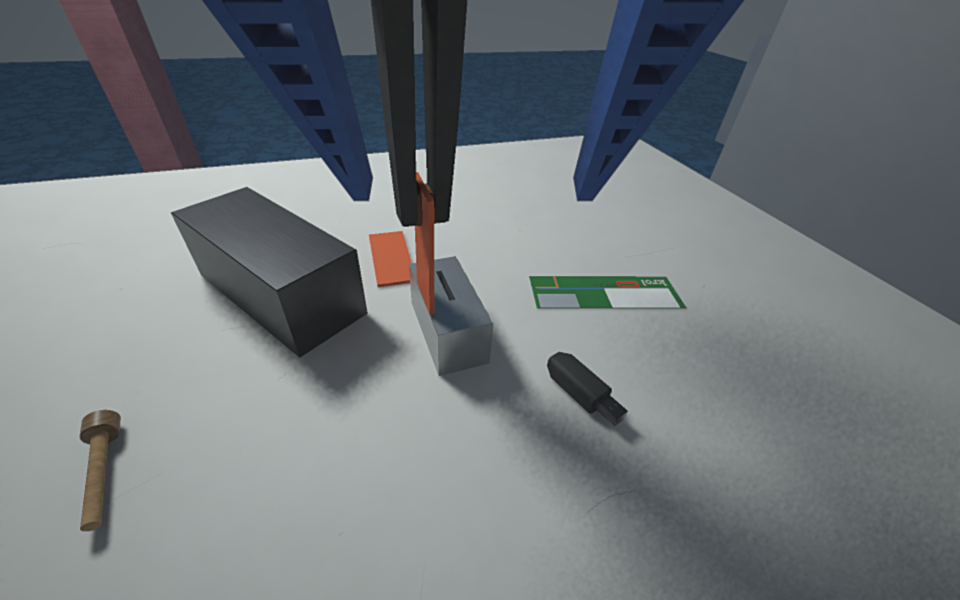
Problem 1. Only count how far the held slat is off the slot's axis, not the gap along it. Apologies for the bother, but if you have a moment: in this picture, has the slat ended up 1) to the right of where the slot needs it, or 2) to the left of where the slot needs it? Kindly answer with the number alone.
2

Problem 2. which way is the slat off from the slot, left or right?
left

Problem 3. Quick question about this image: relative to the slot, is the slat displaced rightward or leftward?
It's displaced leftward.

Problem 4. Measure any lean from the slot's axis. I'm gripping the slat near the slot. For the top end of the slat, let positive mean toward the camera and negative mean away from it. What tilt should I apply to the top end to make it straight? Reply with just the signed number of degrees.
-2

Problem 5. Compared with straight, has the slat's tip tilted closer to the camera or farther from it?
Farther from the camera.

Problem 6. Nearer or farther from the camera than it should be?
nearer
